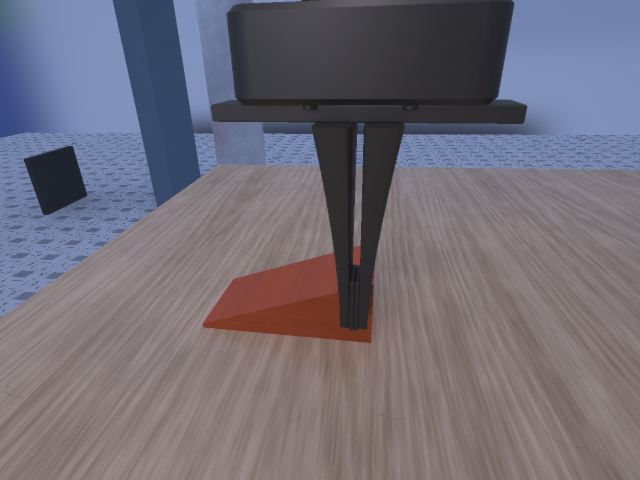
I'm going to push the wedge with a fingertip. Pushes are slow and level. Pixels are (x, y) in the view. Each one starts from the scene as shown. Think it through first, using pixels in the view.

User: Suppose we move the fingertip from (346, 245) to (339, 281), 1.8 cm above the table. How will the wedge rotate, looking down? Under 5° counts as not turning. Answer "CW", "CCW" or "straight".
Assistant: Center of mass: (315, 293)
Looking along the push, its line passes 1.4 cm left of the center of mass.
Pushing on the left turns it clockwise.
Answer: CW

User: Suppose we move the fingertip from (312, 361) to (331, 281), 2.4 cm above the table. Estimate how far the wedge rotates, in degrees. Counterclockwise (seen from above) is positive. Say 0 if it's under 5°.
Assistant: Center of mass: (315, 293)
Looking along the push, its line passes 1.1 cm right of the center of mass.
Pushing on the right turns it counterclockwise.
Answer: 18
